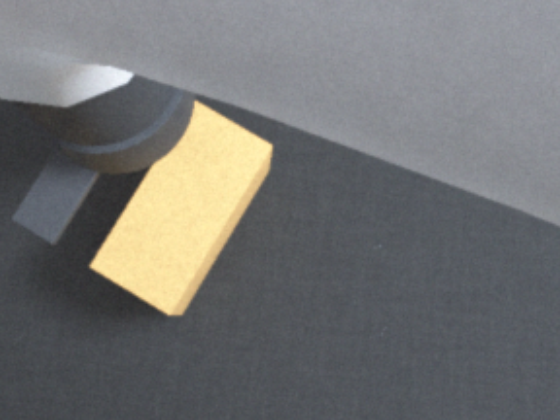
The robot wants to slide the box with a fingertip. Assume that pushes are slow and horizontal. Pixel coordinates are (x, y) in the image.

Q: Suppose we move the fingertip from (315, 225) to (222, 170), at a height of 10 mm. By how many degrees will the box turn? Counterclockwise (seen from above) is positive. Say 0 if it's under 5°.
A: 27
